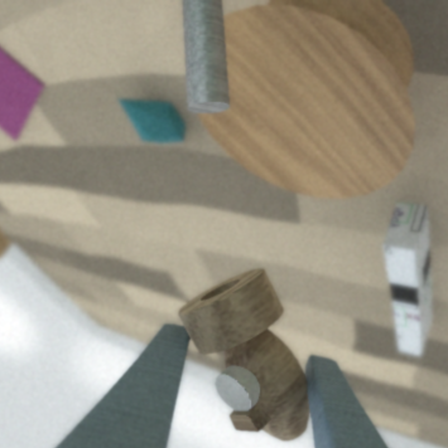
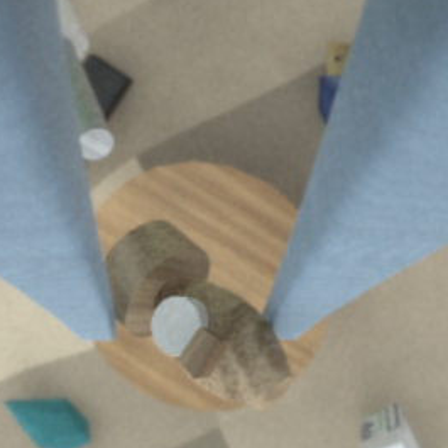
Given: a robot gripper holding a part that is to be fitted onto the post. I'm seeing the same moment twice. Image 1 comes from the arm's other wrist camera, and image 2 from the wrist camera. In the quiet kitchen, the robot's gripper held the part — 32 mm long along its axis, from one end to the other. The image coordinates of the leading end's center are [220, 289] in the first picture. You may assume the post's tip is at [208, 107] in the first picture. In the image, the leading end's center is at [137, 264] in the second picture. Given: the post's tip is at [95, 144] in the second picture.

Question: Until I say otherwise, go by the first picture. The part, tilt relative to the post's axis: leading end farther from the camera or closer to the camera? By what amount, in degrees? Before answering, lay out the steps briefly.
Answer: If it were straight, the part would be seen about 97° from end-on
It's seen about 99° from end-on
Its tail end leans 99 - 97 = 2° farther from the camera, so its leading end points closer to the camera
Answer: 2 degrees closer
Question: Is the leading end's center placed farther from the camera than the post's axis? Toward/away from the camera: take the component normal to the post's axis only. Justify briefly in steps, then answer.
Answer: The first picture: leading end at [220, 289], post at [208, 107]
The second picture: leading end at [137, 264], post at [95, 144]
Let g be the gap along the axis, d the offset away from the first picture's camera, and s the offset to the right in the first picture
s ≈ 0.1 mm
In the first picture it looks 31.3 mm out along the axis: 0.96 g + 0.28 d = 31.3
In the second picture it looks 20.5 mm out along the axis: 0.57 g + 0.8 d + 0.17 s = 20.5
Solving: g = 31.7 mm, d = 3.0 mm
Answer: Yes
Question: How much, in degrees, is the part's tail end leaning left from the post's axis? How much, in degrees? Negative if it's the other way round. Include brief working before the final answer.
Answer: Leading end at [220, 289]
30 mm back along its center line: [289, 425]
If it were straight, that would be at [229, 444]
The difference has a component of 61.5 px right
At about 5.17 px/mm, that's 61.5 / 5.17 = 11.9 mm
Its tail end leans asin(11.9 / 30) = 23° that way, so its leading end points left
Answer: -23
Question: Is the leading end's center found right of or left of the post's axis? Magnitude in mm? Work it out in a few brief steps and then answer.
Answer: Leading end at [220, 289], post at [208, 107]
Gap along the axis ≈ 31.7 mm
Pushed straight on, it lands at [209, 112]
Its miss has a component of 0.4 px right
Scale that way ≈ 5.79 px/mm
Offset = 0.4 / 5.79 = 0.1 mm
Answer: 0.1 mm right
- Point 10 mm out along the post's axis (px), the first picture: [212, 164]
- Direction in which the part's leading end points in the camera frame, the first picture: [-0.45, -0.88, -0.17]
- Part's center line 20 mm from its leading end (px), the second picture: [221, 341]
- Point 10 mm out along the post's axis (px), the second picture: [106, 173]
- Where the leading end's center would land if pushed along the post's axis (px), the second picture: [96, 156]
